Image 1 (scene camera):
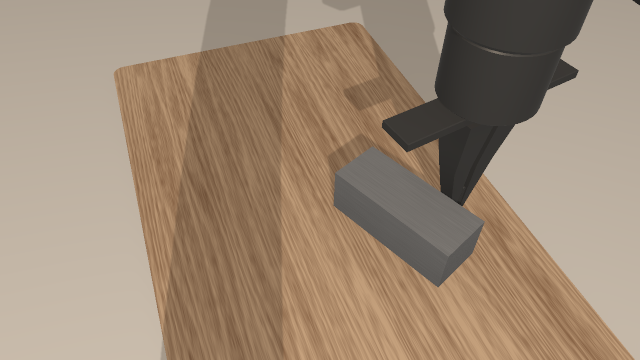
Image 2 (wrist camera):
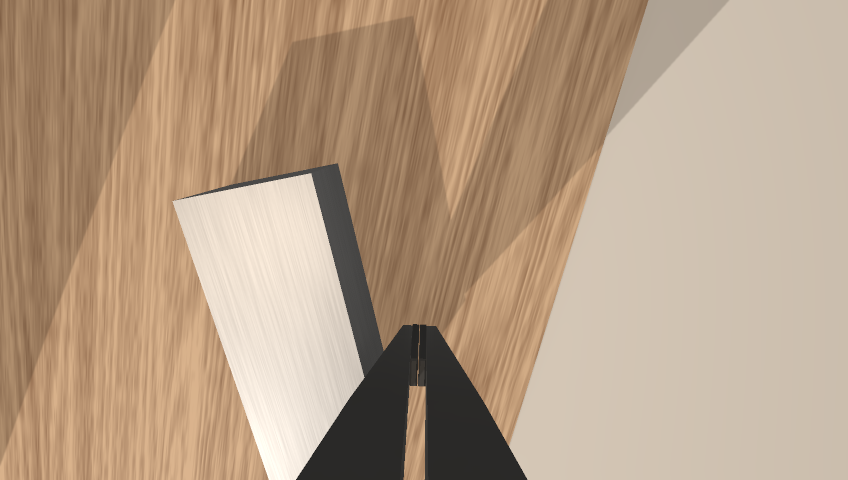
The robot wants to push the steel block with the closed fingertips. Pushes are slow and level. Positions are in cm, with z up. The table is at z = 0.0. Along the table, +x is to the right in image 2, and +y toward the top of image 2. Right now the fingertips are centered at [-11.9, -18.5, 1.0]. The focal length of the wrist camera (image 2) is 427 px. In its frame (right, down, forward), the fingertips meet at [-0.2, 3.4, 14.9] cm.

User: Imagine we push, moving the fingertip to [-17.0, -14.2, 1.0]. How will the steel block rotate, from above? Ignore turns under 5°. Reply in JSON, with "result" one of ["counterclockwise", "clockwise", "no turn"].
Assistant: {"result": "counterclockwise"}

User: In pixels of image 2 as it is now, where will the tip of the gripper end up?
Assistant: [262, 217]

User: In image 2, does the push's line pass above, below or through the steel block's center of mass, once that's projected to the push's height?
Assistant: Above it

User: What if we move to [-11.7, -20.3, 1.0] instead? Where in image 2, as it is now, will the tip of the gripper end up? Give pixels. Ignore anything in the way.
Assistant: [423, 381]

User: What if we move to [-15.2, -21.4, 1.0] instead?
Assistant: [328, 408]

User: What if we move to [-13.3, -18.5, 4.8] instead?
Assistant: [363, 404]
